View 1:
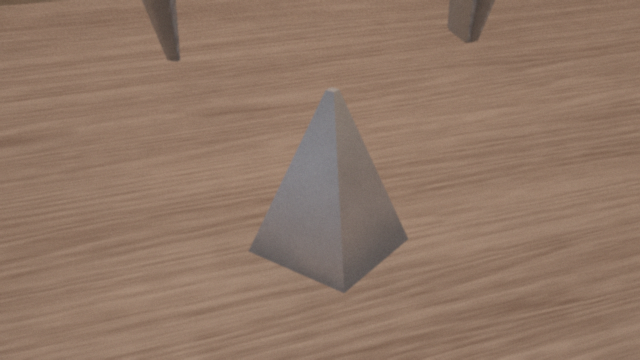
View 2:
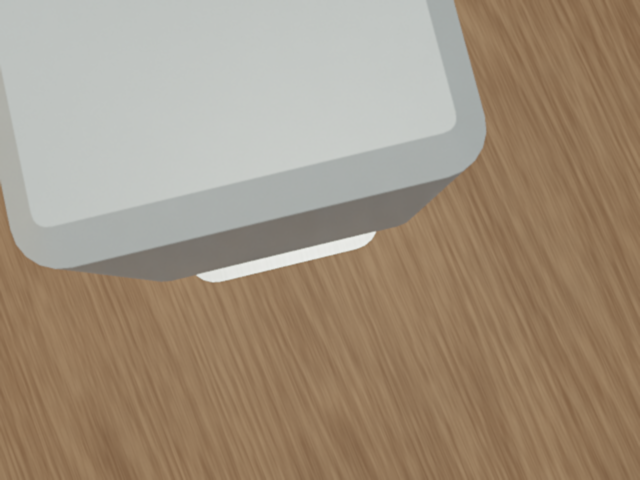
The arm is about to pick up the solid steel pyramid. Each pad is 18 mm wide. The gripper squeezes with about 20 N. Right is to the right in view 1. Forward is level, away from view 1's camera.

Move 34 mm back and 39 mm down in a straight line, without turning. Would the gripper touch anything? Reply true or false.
false
